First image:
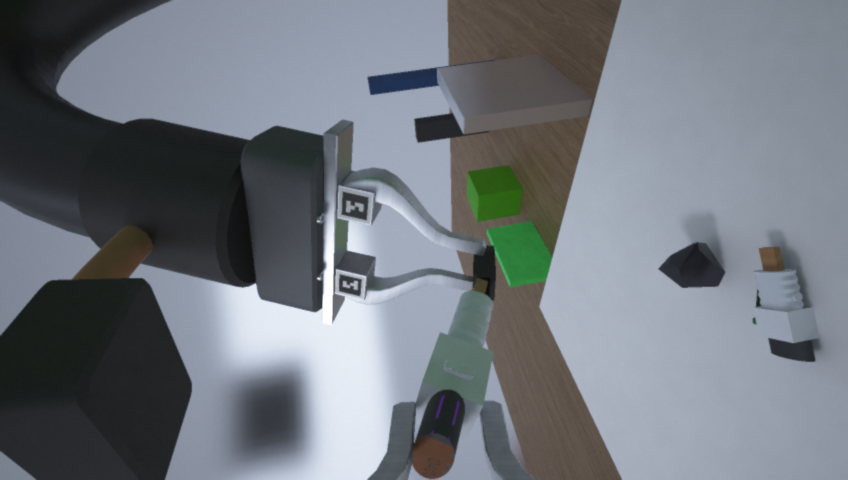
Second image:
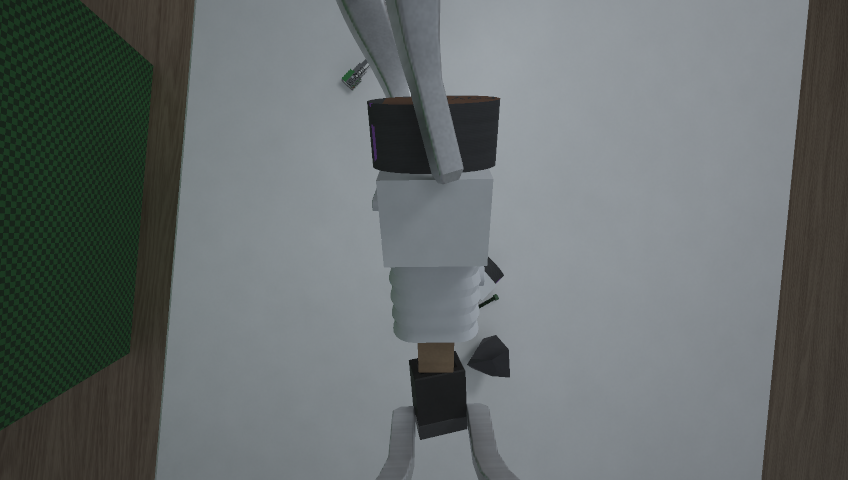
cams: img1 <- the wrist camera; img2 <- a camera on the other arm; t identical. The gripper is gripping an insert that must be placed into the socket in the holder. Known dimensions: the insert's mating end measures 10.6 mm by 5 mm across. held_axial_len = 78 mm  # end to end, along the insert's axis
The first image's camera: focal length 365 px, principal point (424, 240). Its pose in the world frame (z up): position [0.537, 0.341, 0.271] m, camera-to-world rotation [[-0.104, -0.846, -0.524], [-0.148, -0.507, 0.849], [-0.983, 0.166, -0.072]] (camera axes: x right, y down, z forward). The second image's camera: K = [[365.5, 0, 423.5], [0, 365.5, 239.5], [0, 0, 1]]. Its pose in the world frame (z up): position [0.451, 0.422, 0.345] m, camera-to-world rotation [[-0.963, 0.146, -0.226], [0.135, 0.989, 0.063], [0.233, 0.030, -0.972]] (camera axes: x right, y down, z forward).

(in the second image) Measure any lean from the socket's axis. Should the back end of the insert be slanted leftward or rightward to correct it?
It should be slanted leftward.

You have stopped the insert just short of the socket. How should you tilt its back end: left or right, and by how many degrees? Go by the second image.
Left, 2°

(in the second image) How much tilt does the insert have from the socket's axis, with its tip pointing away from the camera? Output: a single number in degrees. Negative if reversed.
10

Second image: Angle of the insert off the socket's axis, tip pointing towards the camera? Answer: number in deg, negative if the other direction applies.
-10

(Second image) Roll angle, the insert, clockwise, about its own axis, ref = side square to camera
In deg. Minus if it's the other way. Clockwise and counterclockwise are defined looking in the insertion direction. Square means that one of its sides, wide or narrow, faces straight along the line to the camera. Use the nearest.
0

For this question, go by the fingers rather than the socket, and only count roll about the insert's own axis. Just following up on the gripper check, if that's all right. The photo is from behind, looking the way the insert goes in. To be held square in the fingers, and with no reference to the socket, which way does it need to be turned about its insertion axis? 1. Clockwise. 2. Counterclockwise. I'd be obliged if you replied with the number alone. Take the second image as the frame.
2

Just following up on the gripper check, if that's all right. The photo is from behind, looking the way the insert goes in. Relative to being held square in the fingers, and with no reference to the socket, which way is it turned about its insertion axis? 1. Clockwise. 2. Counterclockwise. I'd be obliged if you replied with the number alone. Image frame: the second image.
1

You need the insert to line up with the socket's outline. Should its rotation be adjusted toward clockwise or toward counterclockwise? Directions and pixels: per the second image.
It should be adjusted toward counterclockwise.

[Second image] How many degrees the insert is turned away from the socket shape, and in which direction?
14° clockwise

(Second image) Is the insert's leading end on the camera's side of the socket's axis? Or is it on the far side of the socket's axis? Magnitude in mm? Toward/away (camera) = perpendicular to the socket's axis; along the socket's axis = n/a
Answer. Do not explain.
camera's side, 2.0 mm
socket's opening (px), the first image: (483, 287)
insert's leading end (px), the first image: (479, 287)
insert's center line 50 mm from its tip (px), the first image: (454, 377)
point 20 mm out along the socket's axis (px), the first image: (484, 318)
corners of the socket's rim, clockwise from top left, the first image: (478, 278), (490, 278), (489, 296), (477, 296)
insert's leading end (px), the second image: (436, 366)
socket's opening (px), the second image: (436, 364)
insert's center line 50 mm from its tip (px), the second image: (434, 221)
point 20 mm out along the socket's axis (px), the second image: (432, 308)
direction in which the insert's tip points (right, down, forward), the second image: [0.02, 0.87, 0.48]
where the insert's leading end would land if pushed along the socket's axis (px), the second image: (436, 368)
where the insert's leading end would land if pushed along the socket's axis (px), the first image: (479, 286)

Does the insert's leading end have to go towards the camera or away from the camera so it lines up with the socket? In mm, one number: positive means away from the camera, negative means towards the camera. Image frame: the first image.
0.6
